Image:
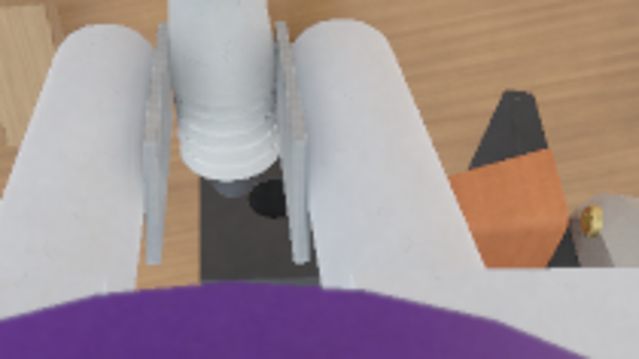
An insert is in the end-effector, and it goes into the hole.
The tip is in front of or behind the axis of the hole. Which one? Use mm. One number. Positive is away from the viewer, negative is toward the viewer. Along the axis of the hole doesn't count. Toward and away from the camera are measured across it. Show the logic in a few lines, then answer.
Tip at (234, 184), hole at (274, 197)
Gap along the axis ≈ 11.8 mm
Pushed straight in, it lands at (237, 245)
Its miss has a component of 46.6 px toward the viewer
Scale that way ≈ 5.63 px/mm
Offset = 46.6 / 5.63 = 8.3 mm
Final answer: -8.3
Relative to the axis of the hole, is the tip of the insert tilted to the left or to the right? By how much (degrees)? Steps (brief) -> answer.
Tip at (234, 184)
20 mm back along its center line: (222, 63)
If it were straight, that would be at (229, 68)
The difference has a component of 6.7 px to the left
At about 8.47 px/mm, that's 6.7 / 8.47 = 0.8 mm
Its back end leans asin(0.8 / 20) = 2° that way, so its tip points to the right
Final answer: Right, 2 degrees
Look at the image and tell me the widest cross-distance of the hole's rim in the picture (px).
52 px
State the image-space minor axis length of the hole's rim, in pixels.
39 px
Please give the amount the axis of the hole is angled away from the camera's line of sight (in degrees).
42 degrees
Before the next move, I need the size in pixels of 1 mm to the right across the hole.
7.3
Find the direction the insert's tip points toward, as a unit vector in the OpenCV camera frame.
[0.09, 0.79, 0.61]
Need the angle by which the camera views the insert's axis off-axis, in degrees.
46 degrees
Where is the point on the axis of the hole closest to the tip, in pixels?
(273, 137)
